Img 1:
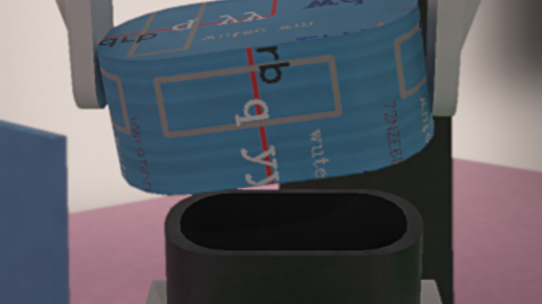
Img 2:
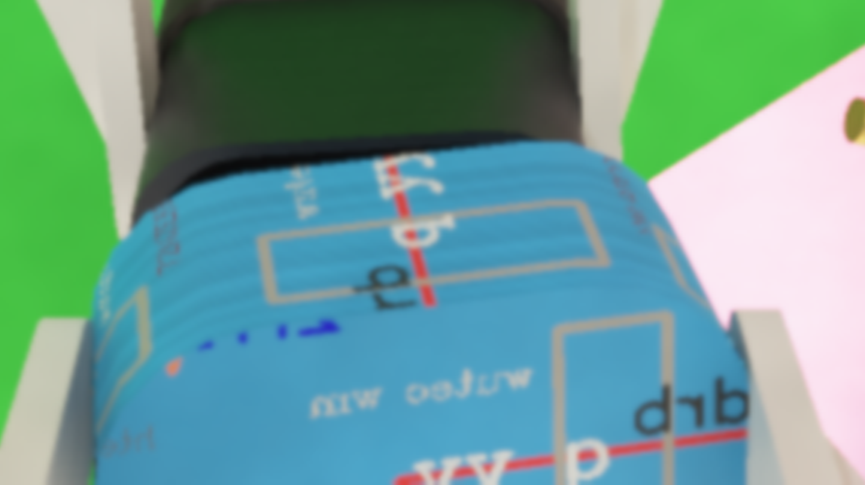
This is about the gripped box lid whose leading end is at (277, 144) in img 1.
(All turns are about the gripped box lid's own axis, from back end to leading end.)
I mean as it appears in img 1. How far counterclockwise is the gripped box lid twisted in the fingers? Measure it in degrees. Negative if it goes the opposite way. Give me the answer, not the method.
1
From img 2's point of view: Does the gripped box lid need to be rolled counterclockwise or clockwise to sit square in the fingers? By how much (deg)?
1° clockwise
